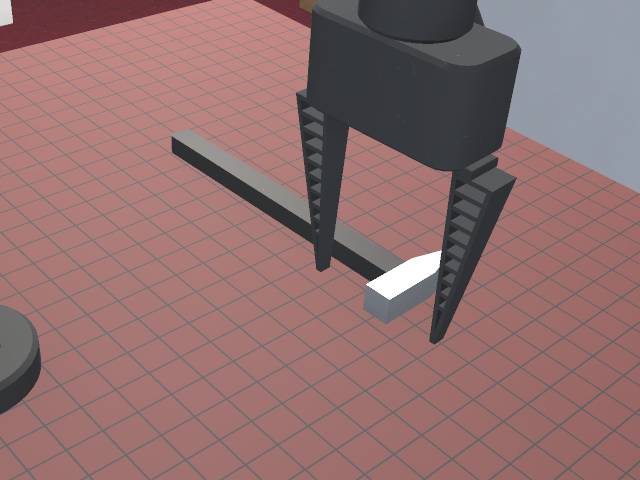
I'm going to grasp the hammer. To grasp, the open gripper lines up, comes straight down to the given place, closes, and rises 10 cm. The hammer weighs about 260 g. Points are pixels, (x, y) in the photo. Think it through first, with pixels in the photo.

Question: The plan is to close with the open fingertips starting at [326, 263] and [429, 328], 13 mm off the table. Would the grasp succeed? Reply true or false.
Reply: Way in: clear.
The fingers overlap it by 8 mm from their tips.
Width at the pads: 21 mm
Once gripped, the pads press on it head-on.
Weight: about 260 g
Center of mass: [384, 270], 36 mm horizontally from the middle of where it's gripped
The pads can hold that.
Answer: true
